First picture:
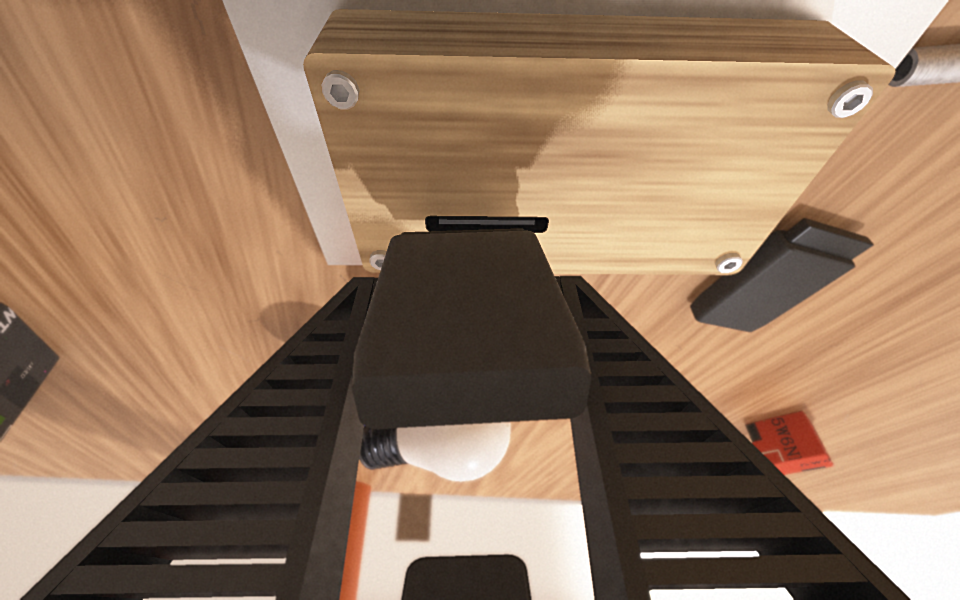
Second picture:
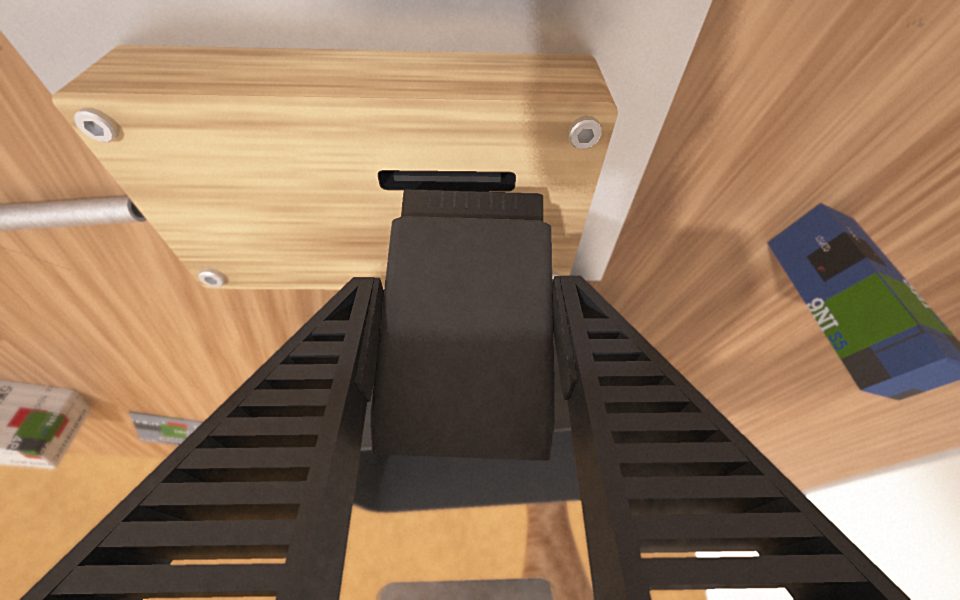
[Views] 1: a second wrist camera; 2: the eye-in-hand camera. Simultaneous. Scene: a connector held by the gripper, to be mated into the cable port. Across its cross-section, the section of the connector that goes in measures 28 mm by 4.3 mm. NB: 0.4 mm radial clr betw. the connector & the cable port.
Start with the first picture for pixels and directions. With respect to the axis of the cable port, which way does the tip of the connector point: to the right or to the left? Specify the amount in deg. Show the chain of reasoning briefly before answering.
Tip at (463,238)
30 mm back along its center line: (468,312)
If it were straight, that would be at (461,354)
The difference has a component of 8.2 px to the right
At about 5.82 px/mm, that's 8.2 / 5.82 = 1.4 mm
Its back end leans asin(1.4 / 30) = 3° that way, so its tip points to the left
Answer: Left, 3°
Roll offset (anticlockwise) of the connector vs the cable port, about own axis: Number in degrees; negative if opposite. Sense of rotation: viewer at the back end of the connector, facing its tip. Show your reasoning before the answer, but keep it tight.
Across its tip, its midline runs from (400,240) to (525,236)
Matched to the cable port, that would run from (400,239) to (525,237)
So it's rolled about 1° anticlockwise
Answer: 1
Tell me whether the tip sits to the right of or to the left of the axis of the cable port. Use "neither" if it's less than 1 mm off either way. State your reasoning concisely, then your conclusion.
Tip at (463,238), cable port at (487,224)
Gap along the axis ≈ 4.9 mm
Pushed straight in, it lands at (463,224)
Its miss has a component of 23.3 px to the left
Scale that way ≈ 4.29 px/mm
Offset = 23.3 / 4.29 = 5.4 mm
Answer: Left
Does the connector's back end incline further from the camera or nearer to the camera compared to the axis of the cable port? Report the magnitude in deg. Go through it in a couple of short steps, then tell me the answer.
If it were straight, the connector would be seen about 44° from end-on
It's seen about 23° from end-on
Its back end leans 44 - 23 = 21° nearer to the camera, so its tip points further from the camera
Answer: Nearer, 21°
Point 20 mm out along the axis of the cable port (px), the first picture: (489,291)
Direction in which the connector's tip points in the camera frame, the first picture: [-0.06, -0.53, 0.85]
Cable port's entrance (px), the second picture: (447,181)
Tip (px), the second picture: (473,196)
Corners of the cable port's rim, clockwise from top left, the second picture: (376,169), (516,171), (514,191), (380,190)
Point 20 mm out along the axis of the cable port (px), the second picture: (443,249)
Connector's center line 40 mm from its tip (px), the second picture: (464,398)
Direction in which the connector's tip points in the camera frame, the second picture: [0.04, -0.95, 0.30]
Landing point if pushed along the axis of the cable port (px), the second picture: (473,181)
